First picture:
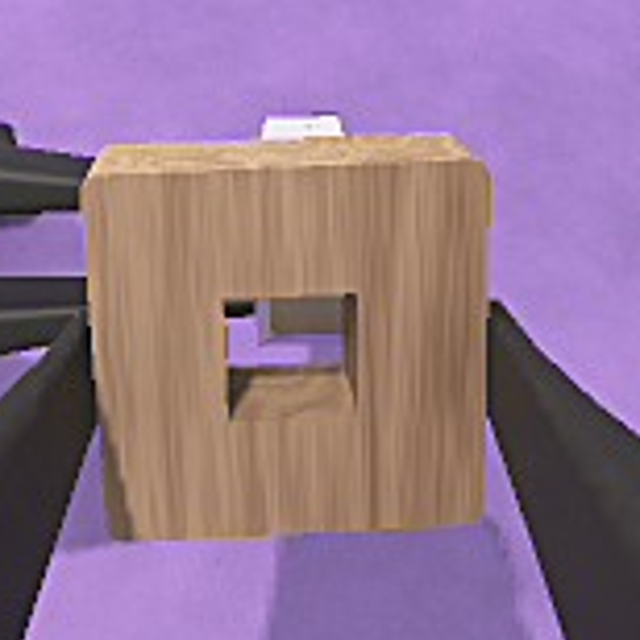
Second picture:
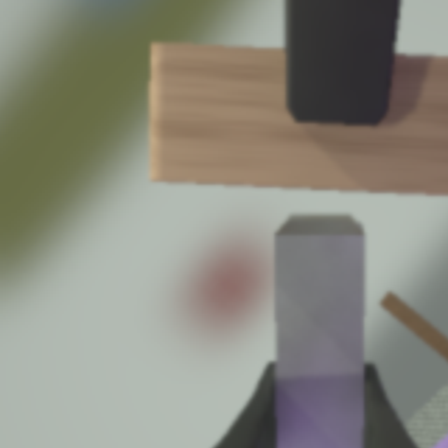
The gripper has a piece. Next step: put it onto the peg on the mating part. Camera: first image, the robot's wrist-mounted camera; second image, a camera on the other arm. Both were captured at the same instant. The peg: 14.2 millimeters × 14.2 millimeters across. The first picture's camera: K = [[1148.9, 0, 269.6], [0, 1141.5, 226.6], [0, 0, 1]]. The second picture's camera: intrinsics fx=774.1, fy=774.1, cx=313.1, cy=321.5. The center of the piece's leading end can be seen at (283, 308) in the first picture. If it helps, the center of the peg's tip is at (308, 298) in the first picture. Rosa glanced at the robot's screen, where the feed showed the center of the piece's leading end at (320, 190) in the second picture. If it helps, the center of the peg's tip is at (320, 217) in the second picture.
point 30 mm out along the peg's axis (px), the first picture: (312, 375)
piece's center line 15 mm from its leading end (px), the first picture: (290, 351)
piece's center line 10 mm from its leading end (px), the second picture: (323, 125)
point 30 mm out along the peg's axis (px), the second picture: (320, 22)
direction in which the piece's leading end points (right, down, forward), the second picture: [-0.05, 0.98, 0.17]
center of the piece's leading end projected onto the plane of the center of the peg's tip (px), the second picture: (320, 219)
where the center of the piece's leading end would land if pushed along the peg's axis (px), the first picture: (283, 299)
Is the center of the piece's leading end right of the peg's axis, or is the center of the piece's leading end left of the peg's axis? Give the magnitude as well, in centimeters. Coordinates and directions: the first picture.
left, 0.3 cm
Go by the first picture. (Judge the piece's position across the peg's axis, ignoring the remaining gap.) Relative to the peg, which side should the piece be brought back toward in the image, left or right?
Right
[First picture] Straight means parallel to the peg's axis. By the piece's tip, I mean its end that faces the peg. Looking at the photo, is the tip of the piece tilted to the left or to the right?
To the left.
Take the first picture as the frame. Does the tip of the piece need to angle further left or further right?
Further right
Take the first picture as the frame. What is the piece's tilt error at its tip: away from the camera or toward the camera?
The tip is off by 3° toward the camera.
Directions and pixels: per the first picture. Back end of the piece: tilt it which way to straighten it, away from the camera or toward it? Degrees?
Toward the camera, 3°
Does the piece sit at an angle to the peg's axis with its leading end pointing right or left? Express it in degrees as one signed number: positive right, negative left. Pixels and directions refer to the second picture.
-3
